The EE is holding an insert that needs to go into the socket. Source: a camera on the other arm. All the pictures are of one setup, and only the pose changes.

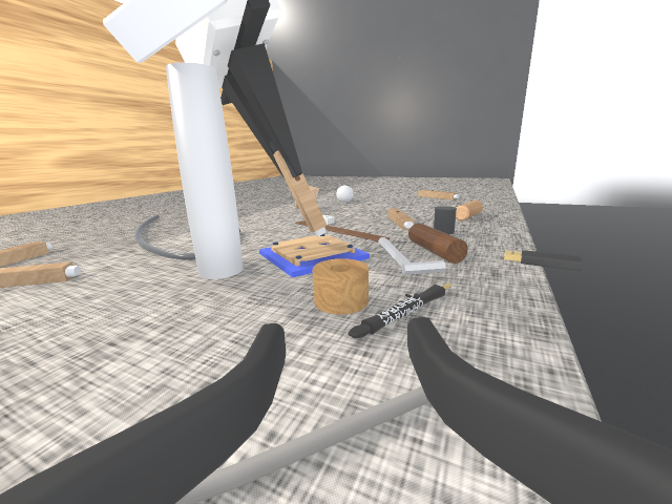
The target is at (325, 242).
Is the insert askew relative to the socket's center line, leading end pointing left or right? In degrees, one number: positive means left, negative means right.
-23
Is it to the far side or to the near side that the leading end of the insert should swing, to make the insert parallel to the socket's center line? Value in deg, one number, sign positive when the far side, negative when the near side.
7
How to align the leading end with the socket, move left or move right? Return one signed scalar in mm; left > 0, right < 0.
-3.1
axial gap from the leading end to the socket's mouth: 8.4 mm

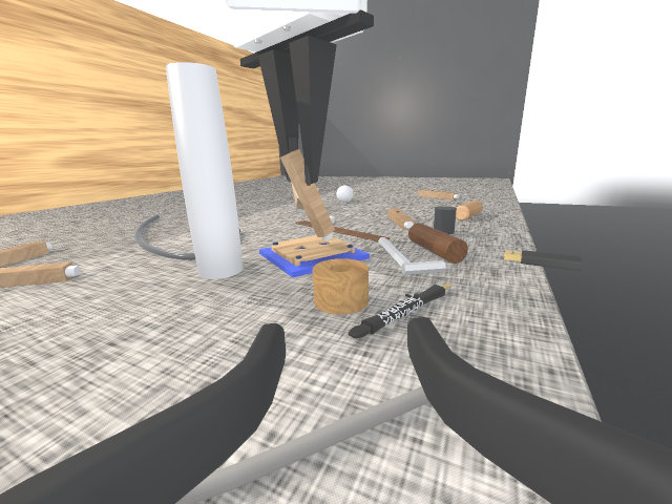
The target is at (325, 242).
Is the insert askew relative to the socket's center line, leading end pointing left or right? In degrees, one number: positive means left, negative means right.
-21
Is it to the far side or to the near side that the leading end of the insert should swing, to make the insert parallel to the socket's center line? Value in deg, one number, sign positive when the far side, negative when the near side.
-4
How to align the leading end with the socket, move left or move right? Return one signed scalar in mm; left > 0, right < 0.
3.1
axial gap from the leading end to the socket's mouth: 5.0 mm

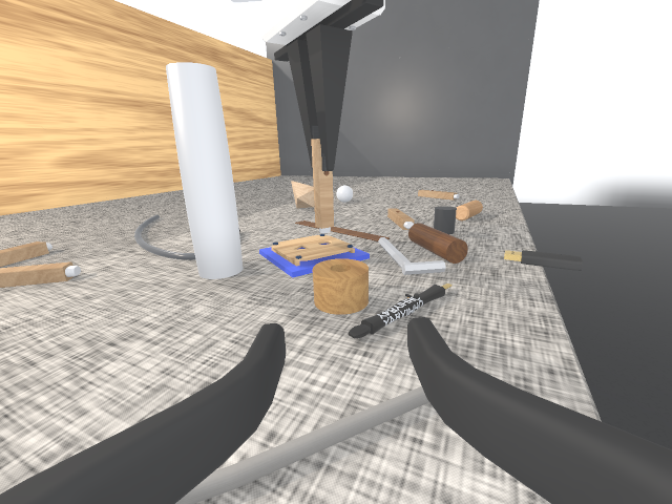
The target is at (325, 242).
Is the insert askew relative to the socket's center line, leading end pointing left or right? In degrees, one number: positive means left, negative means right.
0
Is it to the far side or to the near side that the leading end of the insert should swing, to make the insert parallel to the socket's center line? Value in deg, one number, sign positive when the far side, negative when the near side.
0
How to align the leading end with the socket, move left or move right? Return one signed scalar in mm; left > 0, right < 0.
0.0
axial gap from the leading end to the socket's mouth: 9.7 mm

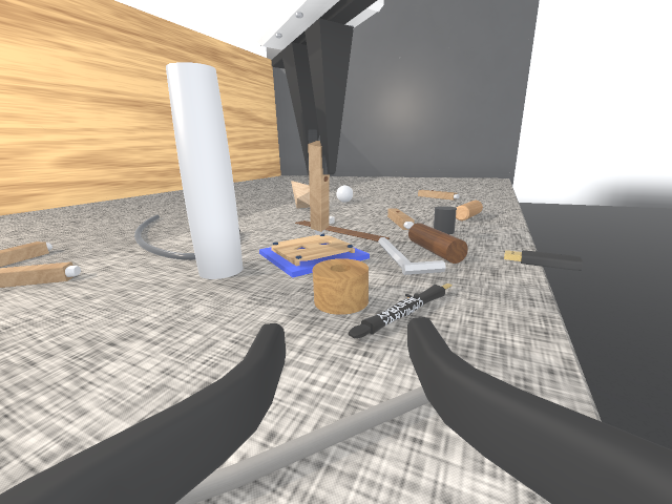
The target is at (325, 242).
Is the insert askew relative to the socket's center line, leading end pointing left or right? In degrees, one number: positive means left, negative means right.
2
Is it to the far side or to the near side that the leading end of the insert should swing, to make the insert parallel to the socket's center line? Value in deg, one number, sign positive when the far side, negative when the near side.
-17
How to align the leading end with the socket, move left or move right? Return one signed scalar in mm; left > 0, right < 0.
-4.4
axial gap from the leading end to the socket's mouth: 9.2 mm

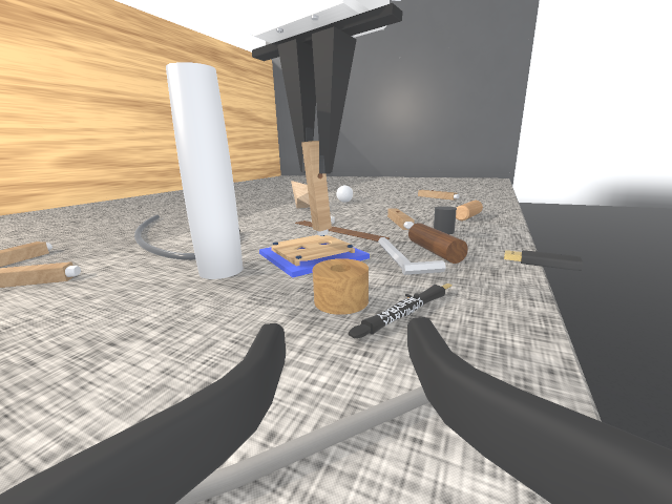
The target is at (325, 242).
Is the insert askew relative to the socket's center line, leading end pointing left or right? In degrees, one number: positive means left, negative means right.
-4
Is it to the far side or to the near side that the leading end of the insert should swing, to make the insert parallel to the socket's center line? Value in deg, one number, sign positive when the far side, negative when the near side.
-5
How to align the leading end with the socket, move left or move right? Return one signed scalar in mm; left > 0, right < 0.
-1.9
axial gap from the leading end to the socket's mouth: 8.3 mm

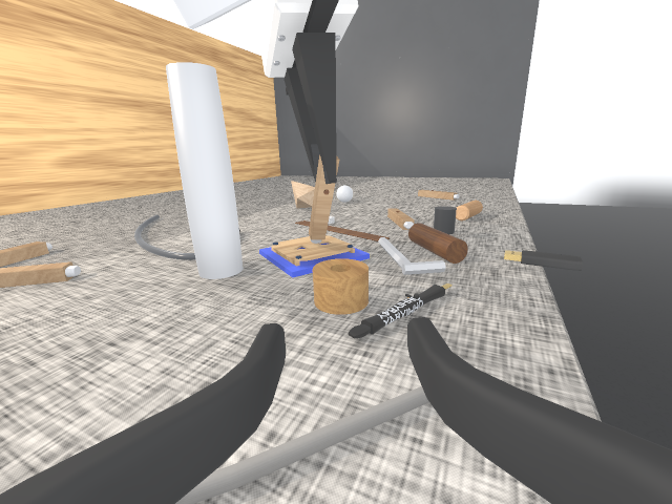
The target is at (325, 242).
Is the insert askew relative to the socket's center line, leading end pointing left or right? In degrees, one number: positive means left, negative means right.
10
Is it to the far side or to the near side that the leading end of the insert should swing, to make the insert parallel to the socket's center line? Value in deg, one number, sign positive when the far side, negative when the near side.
-18
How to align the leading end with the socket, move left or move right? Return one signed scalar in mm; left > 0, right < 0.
-8.4
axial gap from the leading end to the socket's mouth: 1.4 mm

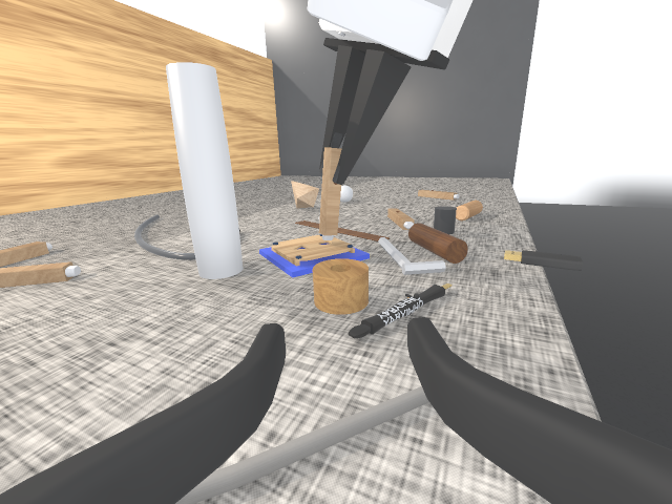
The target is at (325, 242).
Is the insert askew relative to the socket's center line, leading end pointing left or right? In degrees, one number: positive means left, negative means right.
6
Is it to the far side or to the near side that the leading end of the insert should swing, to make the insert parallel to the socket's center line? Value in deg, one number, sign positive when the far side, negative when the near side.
1
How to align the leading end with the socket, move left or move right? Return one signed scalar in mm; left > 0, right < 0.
2.1
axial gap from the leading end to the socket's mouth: 2.8 mm

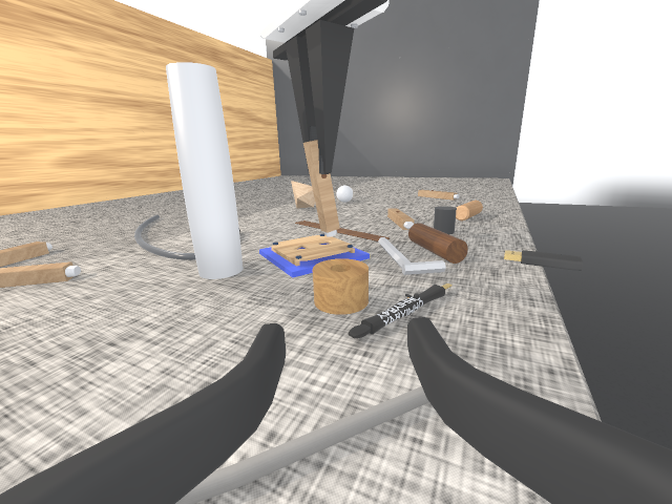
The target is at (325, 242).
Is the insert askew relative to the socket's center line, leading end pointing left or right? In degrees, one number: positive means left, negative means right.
-9
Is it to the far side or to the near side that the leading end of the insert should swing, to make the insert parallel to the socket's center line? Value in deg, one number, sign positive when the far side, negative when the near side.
-5
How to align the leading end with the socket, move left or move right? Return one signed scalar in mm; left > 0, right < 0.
5.6
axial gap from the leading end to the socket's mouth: 9.1 mm
